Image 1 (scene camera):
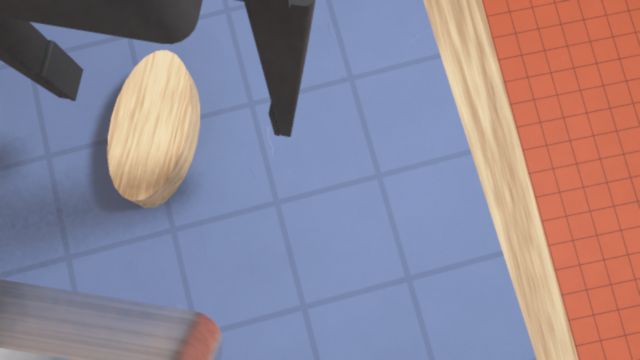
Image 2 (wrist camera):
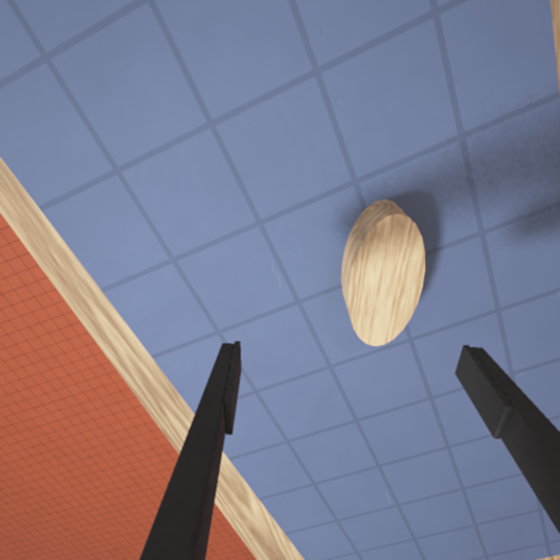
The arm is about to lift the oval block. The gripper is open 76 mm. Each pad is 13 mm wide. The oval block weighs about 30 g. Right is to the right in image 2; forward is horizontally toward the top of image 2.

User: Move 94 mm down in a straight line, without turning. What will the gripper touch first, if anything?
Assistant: The oval block
